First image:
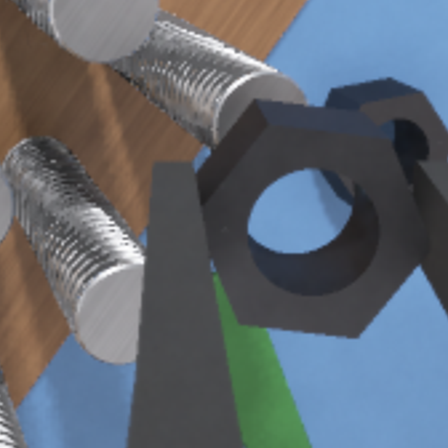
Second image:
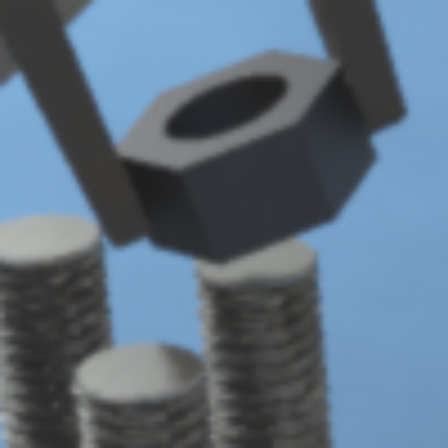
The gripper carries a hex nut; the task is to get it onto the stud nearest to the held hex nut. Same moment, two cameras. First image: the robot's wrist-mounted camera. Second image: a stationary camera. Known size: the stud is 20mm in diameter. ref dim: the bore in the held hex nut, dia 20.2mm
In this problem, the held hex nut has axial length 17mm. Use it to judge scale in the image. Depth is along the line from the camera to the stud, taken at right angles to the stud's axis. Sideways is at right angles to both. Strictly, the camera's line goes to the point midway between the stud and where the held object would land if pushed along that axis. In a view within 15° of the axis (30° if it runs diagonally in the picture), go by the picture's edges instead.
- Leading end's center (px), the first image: (294, 196)
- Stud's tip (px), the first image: (263, 123)
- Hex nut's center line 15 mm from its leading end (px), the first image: (311, 228)
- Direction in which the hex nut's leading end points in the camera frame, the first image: [0.00, -0.12, 0.99]
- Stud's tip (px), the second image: (255, 257)
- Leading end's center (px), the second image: (266, 204)
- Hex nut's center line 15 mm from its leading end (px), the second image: (230, 118)
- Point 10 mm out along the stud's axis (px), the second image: (250, 197)
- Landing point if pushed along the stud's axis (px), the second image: (272, 279)
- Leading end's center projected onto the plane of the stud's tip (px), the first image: (264, 172)
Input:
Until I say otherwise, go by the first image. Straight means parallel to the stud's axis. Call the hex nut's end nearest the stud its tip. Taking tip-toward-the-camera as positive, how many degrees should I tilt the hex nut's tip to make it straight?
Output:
14 degrees
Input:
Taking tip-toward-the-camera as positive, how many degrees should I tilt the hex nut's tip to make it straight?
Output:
14 degrees
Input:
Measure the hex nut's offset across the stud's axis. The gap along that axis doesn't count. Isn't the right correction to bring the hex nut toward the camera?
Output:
Yes
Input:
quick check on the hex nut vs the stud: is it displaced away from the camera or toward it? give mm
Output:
away from the camera, 5.9 mm
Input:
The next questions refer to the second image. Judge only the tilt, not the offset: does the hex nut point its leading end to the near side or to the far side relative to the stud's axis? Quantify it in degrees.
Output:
Far side, 2 deg
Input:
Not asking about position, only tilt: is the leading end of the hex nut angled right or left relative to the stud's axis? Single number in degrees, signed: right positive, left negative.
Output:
16
